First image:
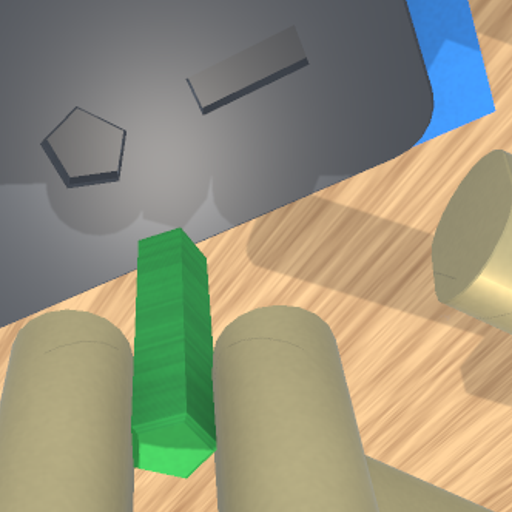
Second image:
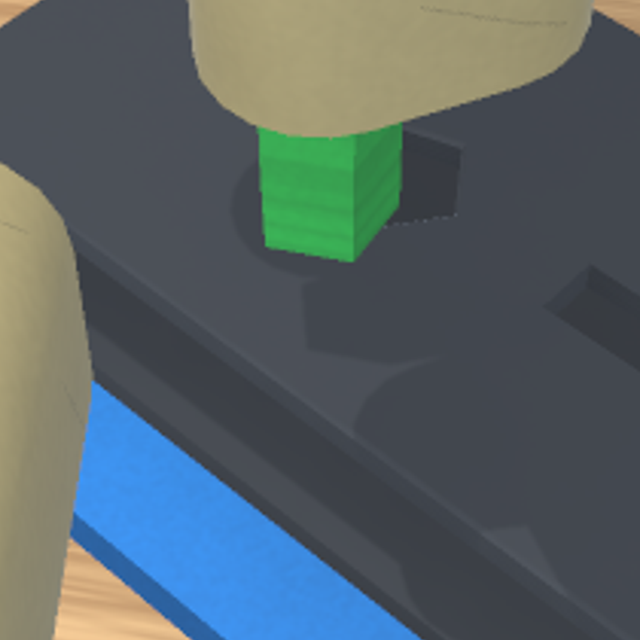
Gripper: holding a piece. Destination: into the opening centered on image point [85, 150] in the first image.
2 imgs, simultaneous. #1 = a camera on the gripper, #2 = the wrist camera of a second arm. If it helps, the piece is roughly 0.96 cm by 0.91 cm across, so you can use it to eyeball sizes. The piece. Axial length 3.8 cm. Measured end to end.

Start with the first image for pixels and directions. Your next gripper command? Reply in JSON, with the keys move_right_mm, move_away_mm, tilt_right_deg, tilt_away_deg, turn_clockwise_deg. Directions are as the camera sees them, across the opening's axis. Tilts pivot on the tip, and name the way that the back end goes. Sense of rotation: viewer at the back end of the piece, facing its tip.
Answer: {"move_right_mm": -12.2, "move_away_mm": -9.1, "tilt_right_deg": 0, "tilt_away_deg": 0, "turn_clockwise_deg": -25}
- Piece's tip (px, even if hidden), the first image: [169, 256]
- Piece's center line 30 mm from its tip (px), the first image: [171, 401]
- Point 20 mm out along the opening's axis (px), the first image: [75, 223]
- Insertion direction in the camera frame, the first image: [0.02, -0.66, 0.75]
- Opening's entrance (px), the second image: [395, 173]
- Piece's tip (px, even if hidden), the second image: [324, 216]
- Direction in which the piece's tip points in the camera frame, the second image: [0.01, 0.61, 0.79]
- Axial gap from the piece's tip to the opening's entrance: 10.9 mm
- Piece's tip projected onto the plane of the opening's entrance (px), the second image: [325, 320]
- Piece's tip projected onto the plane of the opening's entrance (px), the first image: [168, 216]
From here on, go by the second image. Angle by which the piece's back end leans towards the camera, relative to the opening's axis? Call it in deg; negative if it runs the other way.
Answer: 0
